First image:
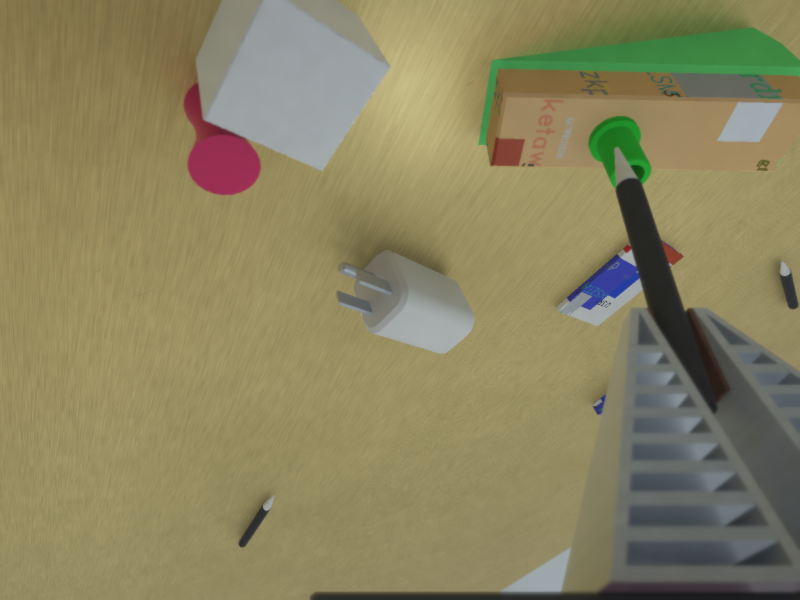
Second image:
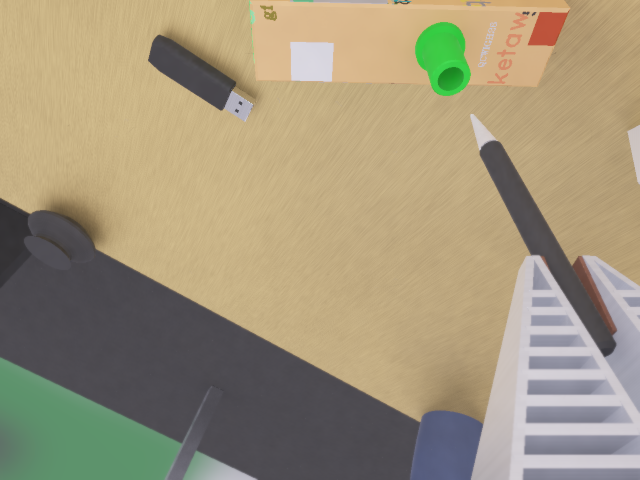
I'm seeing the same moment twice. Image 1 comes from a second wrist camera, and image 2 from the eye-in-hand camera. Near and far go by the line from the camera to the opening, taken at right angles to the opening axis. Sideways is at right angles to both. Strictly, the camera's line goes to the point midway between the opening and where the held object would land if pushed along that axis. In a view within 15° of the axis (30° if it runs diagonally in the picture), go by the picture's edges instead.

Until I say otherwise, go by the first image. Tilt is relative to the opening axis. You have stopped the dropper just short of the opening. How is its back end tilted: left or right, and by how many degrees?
Left, 5°
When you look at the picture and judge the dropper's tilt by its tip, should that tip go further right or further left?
The tip should go further left.
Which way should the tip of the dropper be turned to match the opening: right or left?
Left
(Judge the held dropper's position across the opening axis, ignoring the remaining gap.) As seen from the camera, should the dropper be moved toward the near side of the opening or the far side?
far
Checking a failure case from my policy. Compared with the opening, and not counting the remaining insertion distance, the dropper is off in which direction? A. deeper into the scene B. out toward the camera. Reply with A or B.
B
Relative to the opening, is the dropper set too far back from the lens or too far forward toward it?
Too far forward toward the lens, 14 mm.
